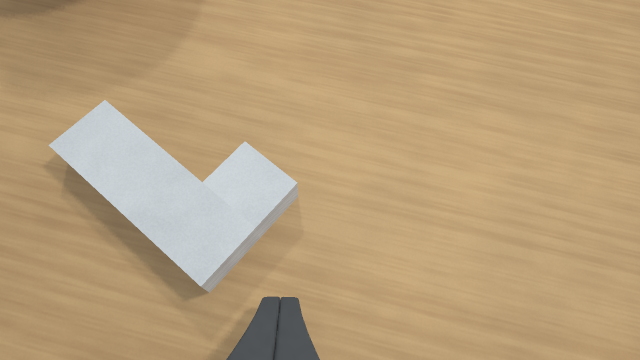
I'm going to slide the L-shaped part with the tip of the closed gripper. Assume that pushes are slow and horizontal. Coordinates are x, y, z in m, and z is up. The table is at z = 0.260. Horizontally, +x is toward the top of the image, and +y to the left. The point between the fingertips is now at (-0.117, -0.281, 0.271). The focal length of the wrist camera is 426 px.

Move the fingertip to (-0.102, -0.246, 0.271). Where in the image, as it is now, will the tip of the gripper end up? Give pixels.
(190, 259)

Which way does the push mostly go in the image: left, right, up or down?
left

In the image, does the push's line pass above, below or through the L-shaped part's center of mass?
Below it

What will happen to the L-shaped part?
It slides, and turns clockwise by about 15° (seen from above).

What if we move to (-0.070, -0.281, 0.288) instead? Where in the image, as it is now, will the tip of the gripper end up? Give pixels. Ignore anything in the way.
(282, 164)

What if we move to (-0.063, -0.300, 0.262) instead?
(329, 175)

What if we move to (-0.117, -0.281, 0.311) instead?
(272, 284)

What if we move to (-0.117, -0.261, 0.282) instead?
(220, 296)
